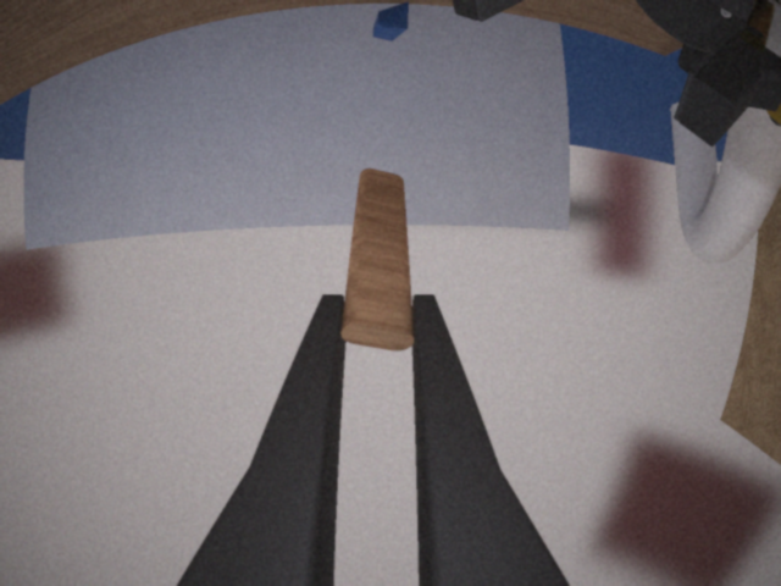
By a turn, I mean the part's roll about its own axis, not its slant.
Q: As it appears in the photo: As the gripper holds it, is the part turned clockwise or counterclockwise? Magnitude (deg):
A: clockwise, 16 degrees
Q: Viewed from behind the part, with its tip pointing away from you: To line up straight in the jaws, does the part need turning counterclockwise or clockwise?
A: counterclockwise
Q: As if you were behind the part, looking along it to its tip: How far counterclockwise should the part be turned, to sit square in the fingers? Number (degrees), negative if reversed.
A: 16
